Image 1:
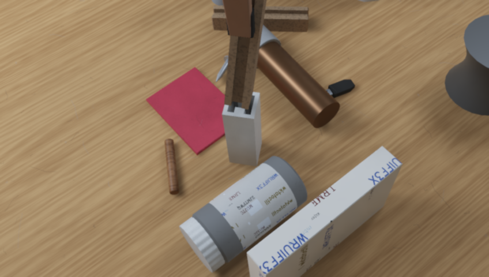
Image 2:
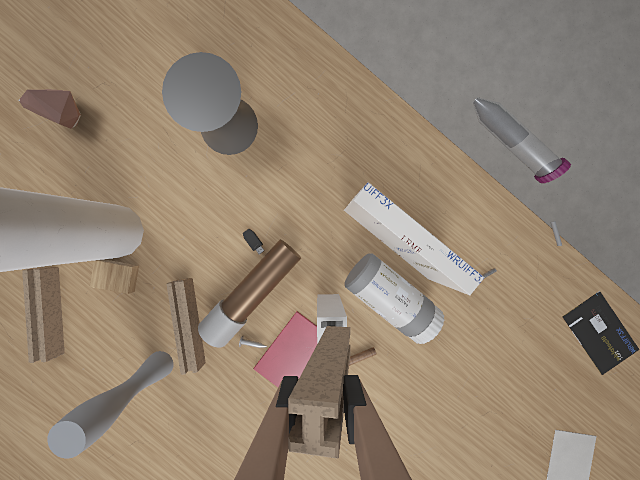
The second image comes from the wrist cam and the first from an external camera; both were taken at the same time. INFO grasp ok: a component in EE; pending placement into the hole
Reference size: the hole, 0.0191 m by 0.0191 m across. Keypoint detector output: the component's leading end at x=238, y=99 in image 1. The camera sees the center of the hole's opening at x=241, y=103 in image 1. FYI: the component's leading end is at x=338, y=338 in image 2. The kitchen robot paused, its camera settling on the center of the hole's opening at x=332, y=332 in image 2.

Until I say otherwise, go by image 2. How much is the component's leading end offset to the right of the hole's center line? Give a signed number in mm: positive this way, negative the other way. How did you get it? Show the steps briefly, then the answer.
Tip at x=338, y=338, hole at x=332, y=332
Gap along the axis ≈ 11.2 mm
Pushed straight in, it lands at x=337, y=332
Its miss has a component of 5.2 px right
Scale that way ≈ 1.17 px/mm
Offset = 5.2 / 1.17 = 4.4 mm
=> 4.4

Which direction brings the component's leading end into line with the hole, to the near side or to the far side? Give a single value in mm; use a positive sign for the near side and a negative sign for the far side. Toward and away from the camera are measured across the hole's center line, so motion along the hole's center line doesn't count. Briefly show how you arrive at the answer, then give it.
Image 2: tip at x=338, y=338, hole at x=332, y=332
Image 1: tip at x=238, y=99, hole at x=241, y=103
Let g be the gap along the axis, d the offset away from image 2's camera, and s the offset to the right in image 2
s ≈ 4.5 mm
In image 2 it looks 5.3 mm out along the axis: 0.39 g + 0.92 d - 0.03 s = 5.3
In image 1 it looks 3.1 mm out along the axis: 0.59 g + 0.11 d - 0.8 s = 3.1
Solving: g = 11.1 mm, d = 1.2 mm
=> 1.2

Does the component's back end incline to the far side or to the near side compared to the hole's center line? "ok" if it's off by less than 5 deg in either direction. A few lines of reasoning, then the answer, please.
Tip at x=338, y=338
50 mm back along its center line: x=330, y=365
If it were straight, that would be at x=346, y=375
The difference has a component of 11.3 px to the near side
At about 1.67 px/mm, that's 11.3 / 1.67 = 6.8 mm
Its back end leans asin(6.8 / 50) = 8° that way, so its tip points to the far side
=> near side

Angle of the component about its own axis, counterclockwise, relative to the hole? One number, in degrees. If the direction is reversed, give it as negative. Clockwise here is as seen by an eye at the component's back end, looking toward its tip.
-1

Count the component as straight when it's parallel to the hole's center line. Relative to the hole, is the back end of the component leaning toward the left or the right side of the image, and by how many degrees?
Toward the left side, 9 degrees

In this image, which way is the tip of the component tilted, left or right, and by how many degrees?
Right, 9 degrees

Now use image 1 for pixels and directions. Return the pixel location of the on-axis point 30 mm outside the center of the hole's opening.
x=238, y=80

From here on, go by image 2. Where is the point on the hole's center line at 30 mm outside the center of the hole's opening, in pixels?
x=334, y=349

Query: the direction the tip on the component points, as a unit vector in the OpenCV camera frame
[0.17, 0.09, 0.98]

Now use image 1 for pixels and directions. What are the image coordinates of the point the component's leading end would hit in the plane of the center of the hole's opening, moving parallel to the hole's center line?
x=239, y=108

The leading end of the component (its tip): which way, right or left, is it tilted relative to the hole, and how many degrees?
Left, 9°

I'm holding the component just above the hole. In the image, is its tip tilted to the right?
No
